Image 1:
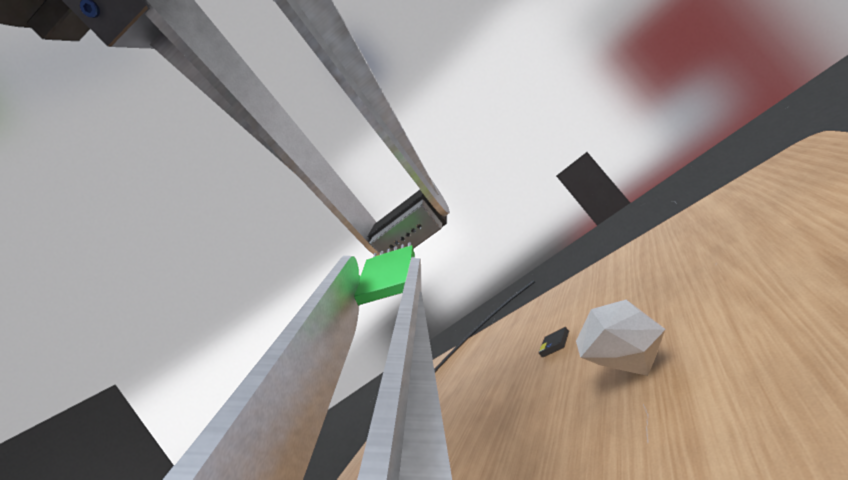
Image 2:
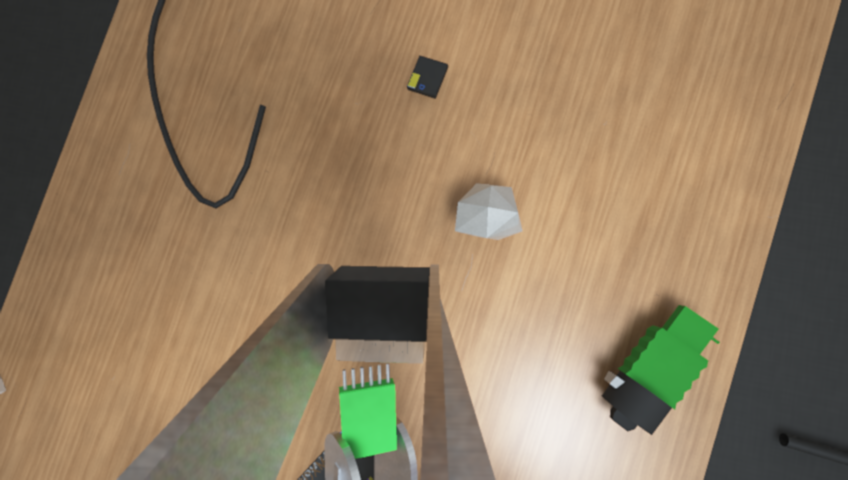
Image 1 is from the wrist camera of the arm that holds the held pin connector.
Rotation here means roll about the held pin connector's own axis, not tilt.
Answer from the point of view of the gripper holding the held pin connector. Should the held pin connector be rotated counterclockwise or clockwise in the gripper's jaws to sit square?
clockwise

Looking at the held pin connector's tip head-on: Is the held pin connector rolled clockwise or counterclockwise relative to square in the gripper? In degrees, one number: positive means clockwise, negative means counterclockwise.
19
